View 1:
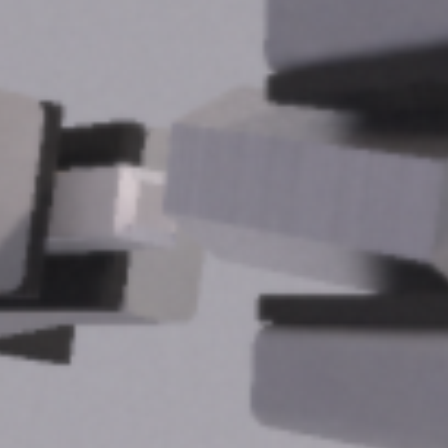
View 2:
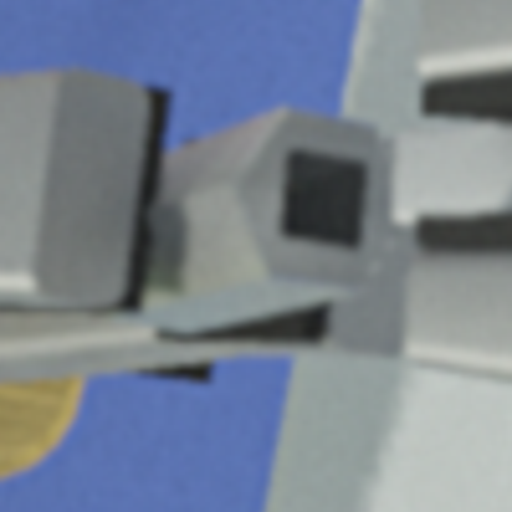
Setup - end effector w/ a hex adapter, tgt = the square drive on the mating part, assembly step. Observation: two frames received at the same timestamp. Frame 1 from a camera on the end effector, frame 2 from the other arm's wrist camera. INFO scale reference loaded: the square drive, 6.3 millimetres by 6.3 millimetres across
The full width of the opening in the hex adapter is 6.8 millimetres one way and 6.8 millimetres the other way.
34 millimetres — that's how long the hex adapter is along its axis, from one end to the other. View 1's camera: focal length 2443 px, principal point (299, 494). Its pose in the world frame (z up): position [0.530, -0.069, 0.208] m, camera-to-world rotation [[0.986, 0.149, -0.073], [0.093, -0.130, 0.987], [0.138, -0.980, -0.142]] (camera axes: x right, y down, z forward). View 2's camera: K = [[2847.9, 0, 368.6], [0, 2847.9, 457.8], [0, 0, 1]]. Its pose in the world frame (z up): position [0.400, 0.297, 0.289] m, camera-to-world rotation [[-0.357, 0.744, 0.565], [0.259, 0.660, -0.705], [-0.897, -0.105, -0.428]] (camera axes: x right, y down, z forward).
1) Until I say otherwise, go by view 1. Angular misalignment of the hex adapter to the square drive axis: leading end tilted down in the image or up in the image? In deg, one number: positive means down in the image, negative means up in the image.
-8
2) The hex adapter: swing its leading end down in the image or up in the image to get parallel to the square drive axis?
down
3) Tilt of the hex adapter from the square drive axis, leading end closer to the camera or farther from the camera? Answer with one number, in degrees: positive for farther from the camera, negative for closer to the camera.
-4
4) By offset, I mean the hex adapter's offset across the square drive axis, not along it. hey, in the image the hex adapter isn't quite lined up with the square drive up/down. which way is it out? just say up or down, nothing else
up
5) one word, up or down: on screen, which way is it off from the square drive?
up
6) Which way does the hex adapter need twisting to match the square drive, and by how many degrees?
Clockwise, 6°
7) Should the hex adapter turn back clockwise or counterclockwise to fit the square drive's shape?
clockwise
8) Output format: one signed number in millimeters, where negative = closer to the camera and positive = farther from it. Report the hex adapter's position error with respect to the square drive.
1.9
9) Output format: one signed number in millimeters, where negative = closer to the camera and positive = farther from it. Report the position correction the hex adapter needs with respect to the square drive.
-1.9
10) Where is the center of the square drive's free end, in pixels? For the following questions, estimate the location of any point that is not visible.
(155, 206)
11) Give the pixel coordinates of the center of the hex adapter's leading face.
(225, 172)
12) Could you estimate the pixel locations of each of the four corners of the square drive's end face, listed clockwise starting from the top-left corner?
(133, 171), (184, 182), (176, 241), (126, 230)
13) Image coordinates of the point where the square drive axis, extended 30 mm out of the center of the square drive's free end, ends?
(359, 192)
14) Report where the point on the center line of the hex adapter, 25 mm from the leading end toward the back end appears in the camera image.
(421, 204)
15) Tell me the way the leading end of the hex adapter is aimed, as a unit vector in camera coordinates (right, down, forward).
[-0.62, -0.20, 0.76]
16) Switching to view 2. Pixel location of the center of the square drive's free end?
(422, 180)
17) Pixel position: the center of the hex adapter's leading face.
(324, 199)
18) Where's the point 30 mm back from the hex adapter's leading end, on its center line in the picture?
(171, 246)
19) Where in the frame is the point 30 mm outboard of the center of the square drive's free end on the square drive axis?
(212, 192)
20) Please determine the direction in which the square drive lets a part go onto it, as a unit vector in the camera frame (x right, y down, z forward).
[0.54, 0.05, -0.84]
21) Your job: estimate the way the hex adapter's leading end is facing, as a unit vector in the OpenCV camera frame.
[0.43, -0.05, -0.90]
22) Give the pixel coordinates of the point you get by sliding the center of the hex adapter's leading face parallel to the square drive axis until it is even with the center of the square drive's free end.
(388, 195)
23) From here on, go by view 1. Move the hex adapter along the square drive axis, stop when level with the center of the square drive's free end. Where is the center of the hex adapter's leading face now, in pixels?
(172, 177)
